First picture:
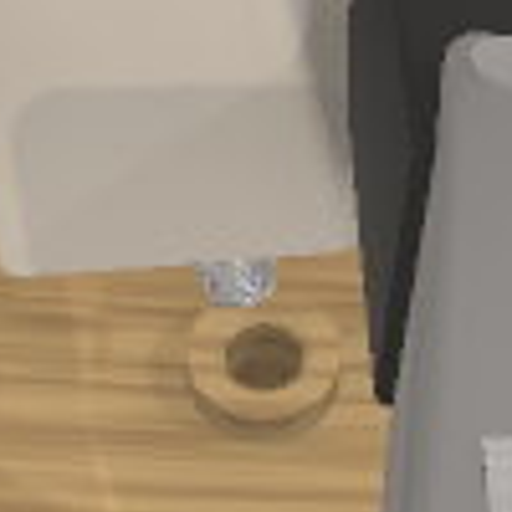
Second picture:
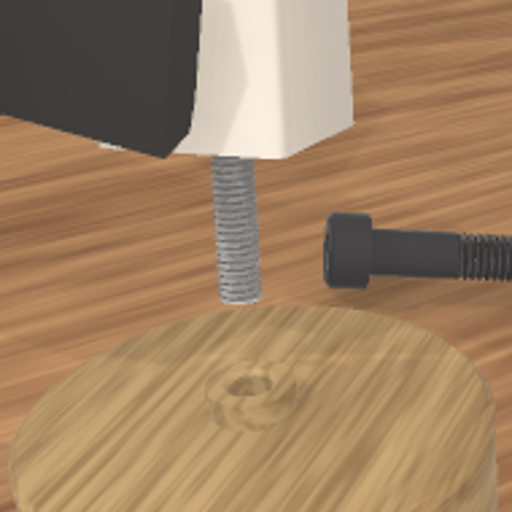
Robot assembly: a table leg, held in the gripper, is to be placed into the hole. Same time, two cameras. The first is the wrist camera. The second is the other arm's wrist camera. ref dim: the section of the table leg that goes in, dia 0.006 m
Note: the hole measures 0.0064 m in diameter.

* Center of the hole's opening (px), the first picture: (263, 352)
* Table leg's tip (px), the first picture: (240, 279)
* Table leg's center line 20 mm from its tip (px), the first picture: (189, 127)
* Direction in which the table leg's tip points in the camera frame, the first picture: [0.23, 0.73, 0.64]
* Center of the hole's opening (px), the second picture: (250, 382)
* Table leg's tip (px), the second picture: (240, 298)
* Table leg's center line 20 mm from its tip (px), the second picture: (231, 145)
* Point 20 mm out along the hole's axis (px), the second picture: (229, 248)
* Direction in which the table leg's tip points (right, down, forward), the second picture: [0.01, 0.88, 0.48]
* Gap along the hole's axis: 12.0 mm
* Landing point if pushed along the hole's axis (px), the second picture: (252, 376)
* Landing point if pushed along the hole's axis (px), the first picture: (243, 355)
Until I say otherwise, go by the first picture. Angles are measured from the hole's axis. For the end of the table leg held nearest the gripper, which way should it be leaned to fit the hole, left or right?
right
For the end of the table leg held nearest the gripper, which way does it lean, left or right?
left
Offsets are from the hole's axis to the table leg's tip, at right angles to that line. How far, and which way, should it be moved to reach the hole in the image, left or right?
1.7 mm right
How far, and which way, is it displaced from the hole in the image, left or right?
1.7 mm left
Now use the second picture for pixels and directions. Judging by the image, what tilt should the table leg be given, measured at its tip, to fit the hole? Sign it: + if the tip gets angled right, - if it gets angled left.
5°
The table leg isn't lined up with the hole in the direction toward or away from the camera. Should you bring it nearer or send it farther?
Nearer
